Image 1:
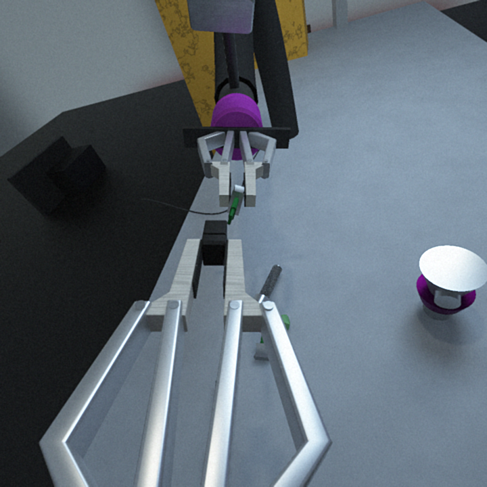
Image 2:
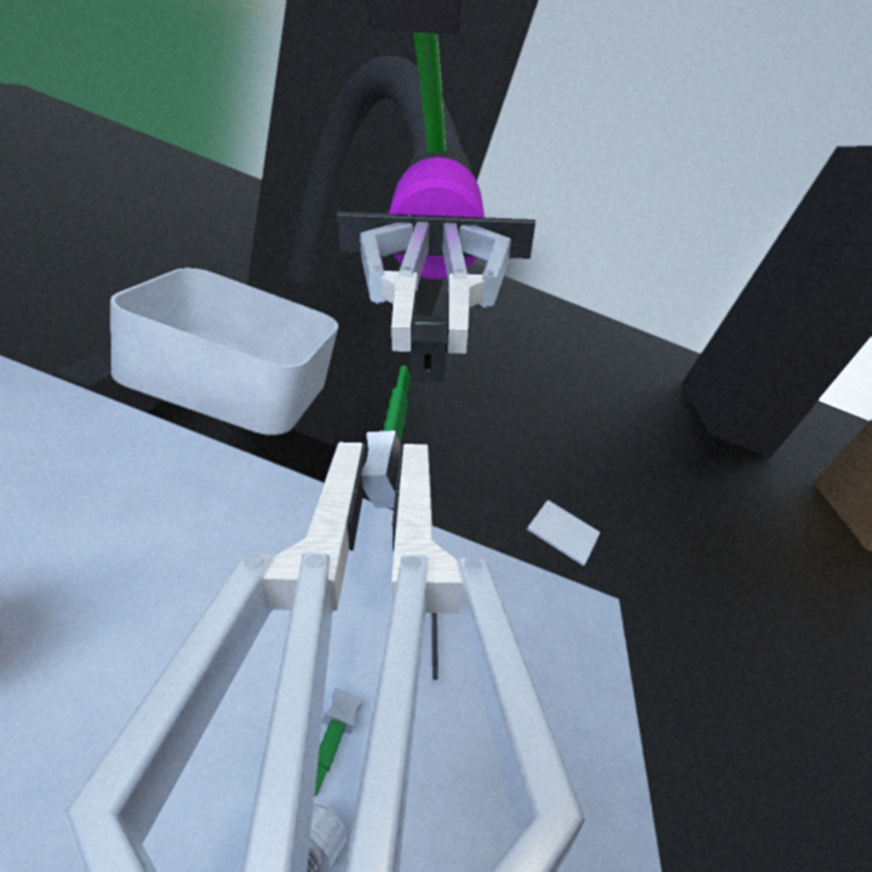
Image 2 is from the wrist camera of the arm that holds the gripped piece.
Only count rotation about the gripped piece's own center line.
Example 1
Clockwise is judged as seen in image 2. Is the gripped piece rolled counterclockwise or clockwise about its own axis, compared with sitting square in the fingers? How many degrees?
counterclockwise, 14.5°

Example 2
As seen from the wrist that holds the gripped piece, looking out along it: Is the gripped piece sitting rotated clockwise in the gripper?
no

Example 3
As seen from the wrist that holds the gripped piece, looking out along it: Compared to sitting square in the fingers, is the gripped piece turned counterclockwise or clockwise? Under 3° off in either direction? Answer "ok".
counterclockwise
